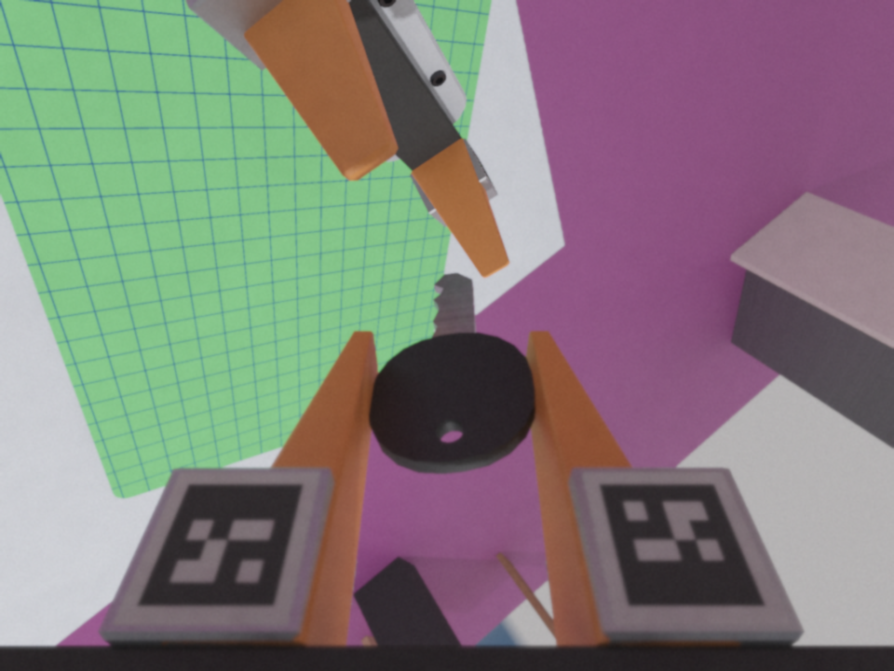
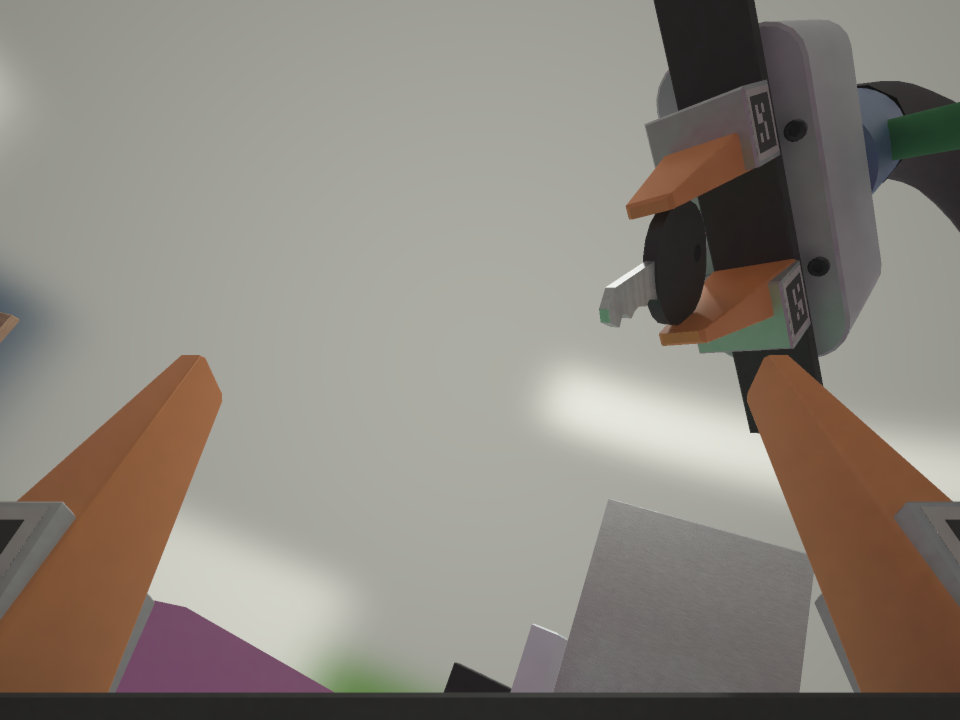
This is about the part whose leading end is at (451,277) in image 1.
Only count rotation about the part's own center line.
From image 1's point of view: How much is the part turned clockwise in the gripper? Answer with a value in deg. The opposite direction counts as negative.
-10
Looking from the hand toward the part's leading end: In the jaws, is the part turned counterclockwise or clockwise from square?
counterclockwise
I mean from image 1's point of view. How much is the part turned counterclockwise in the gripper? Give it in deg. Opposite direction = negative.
10
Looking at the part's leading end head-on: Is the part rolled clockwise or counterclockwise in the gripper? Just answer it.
clockwise
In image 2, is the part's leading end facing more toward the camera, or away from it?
toward
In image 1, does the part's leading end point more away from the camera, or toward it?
away
